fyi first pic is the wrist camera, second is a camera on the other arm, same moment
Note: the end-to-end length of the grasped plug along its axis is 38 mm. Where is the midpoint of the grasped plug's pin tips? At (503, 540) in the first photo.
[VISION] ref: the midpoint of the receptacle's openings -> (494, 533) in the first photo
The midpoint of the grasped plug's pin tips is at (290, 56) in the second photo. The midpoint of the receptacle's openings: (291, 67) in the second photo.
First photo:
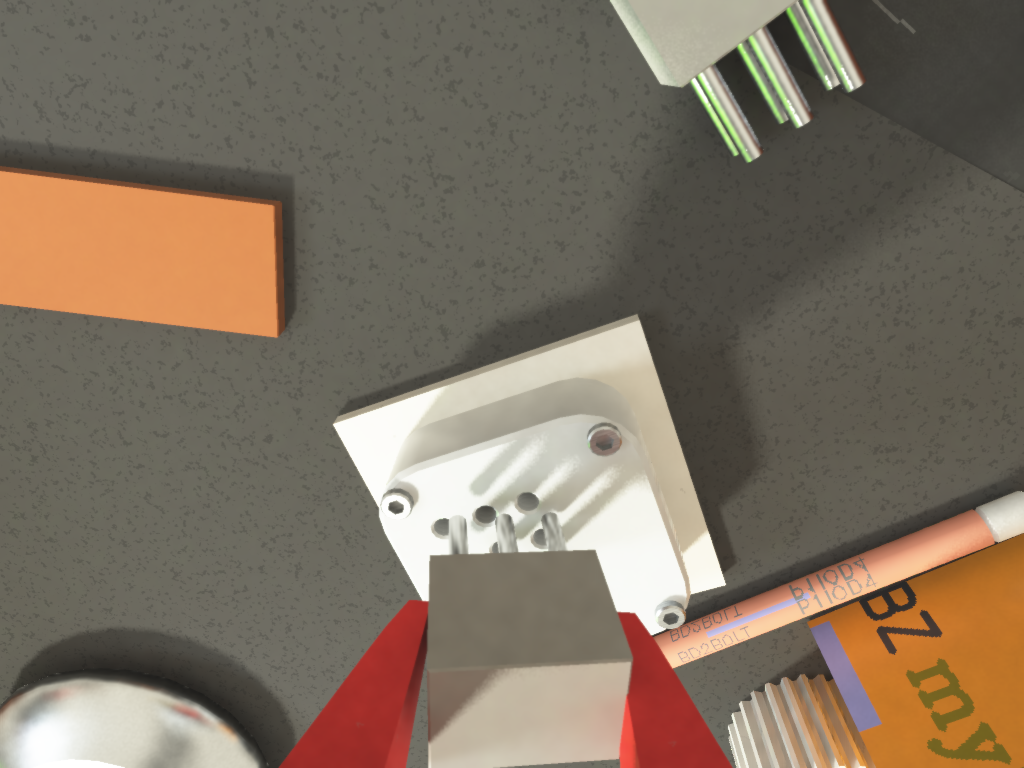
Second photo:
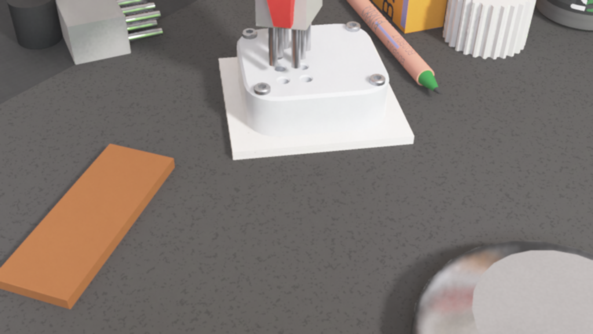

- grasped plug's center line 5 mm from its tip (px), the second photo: (290, 43)
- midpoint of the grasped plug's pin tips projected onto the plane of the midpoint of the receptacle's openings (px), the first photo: (504, 530)
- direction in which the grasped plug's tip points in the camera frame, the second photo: [0.00, 0.85, 0.52]

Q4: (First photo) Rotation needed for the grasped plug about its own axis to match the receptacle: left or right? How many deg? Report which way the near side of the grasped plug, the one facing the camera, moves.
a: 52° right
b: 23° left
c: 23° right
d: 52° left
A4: b

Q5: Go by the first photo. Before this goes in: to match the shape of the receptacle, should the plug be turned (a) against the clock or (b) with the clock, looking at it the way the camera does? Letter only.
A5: a

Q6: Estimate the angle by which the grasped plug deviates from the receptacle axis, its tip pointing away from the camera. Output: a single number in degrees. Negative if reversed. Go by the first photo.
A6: 3

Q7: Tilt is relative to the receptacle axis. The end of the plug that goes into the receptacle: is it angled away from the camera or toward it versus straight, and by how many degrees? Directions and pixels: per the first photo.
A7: Away from the camera, 3°
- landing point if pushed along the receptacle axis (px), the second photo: (290, 64)

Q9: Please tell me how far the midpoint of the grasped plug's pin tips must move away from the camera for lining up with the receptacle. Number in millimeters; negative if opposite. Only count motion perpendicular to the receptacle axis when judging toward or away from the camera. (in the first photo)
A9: 0.9
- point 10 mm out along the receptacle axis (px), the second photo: (291, 42)
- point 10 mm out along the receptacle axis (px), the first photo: (490, 570)
